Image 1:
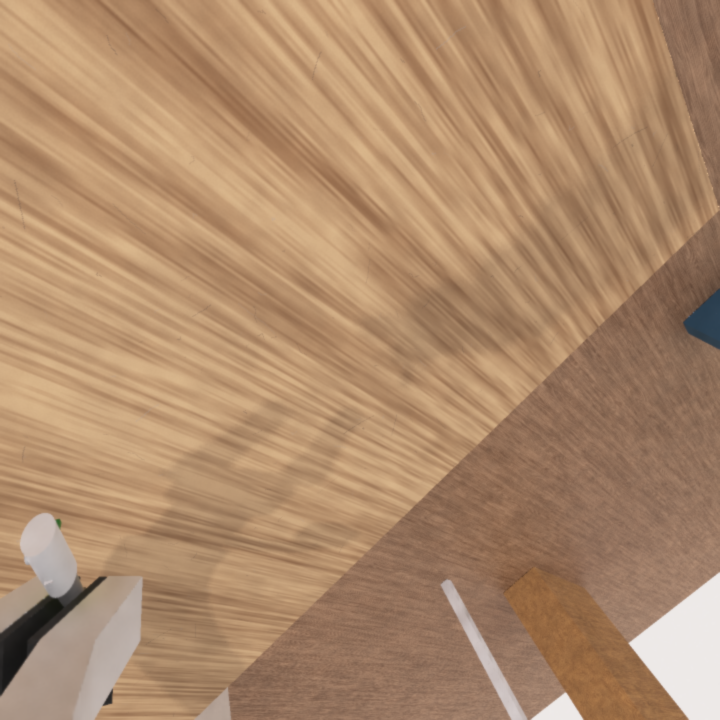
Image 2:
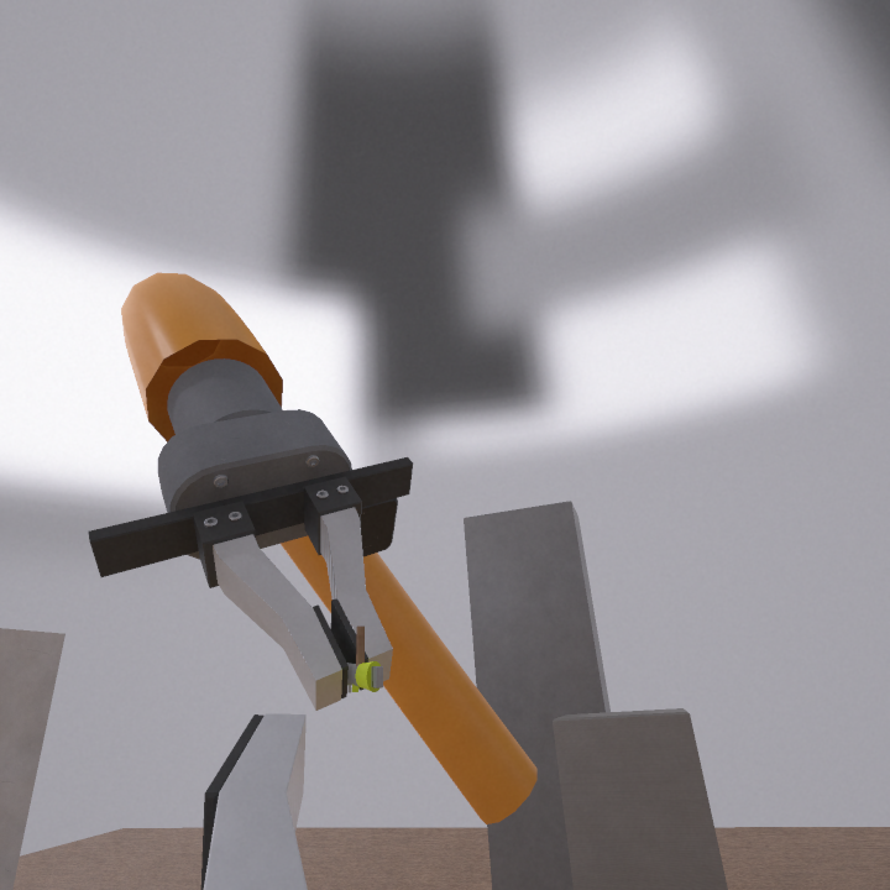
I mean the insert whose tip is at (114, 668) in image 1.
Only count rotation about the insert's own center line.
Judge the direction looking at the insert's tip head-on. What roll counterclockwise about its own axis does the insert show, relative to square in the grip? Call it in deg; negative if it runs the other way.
-18.8

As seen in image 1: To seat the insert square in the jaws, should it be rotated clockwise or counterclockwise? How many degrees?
18.8° clockwise

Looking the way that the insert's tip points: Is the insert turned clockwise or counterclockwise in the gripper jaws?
Counterclockwise

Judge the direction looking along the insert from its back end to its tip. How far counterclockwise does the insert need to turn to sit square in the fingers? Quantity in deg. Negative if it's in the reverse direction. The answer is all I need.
-18.8
